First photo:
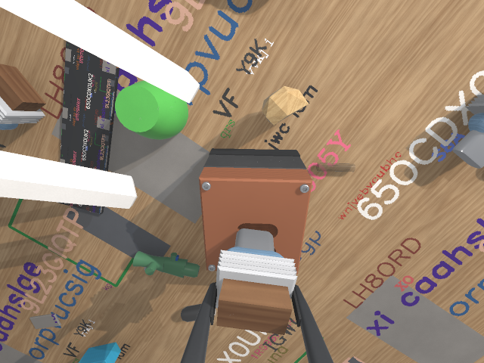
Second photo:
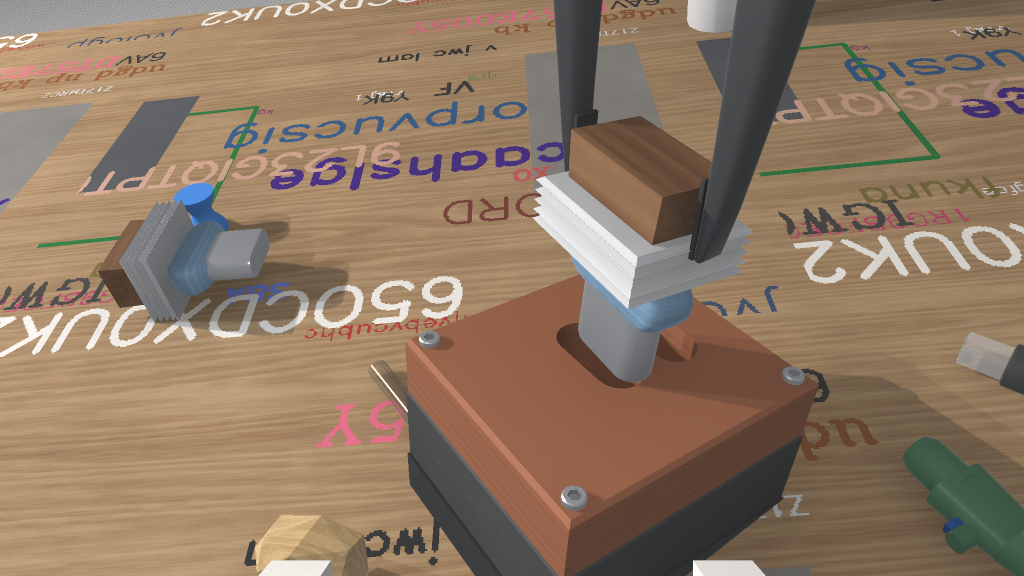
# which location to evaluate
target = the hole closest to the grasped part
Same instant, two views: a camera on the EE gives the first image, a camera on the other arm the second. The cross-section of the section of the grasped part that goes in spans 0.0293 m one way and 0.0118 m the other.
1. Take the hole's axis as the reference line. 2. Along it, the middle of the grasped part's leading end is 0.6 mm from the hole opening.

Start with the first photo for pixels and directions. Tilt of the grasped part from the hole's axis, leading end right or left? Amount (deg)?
right, 2 deg
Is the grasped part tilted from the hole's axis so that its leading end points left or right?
right
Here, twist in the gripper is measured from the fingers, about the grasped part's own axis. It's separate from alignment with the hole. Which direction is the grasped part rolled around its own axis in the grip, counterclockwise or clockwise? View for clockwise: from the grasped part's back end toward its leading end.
clockwise
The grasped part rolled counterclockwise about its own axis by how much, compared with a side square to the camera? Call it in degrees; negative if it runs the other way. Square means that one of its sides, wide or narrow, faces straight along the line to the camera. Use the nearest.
-6
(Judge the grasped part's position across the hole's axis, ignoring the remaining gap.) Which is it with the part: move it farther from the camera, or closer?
Move it closer to the camera, 4 mm.
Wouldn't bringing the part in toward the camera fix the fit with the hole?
Yes
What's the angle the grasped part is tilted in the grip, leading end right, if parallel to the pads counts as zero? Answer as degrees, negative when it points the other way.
3
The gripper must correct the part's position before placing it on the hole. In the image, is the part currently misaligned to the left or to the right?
To the left
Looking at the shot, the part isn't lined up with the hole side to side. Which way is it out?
Left
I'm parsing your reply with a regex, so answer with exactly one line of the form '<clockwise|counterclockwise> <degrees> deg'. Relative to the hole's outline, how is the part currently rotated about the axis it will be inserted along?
clockwise 5 deg
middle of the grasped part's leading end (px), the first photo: (254, 235)
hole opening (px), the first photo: (257, 231)
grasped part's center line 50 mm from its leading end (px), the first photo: (253, 291)
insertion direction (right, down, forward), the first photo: [0.04, -0.42, 0.91]
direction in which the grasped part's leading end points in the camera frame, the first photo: [0.07, -0.43, 0.90]
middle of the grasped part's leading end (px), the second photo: (613, 351)
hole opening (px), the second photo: (599, 354)
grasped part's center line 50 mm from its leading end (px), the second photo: (640, 207)
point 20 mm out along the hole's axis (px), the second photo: (606, 300)
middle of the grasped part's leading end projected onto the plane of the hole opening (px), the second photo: (613, 353)
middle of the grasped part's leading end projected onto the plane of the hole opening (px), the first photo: (254, 234)
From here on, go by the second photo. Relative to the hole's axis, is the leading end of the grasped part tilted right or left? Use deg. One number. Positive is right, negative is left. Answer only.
-2
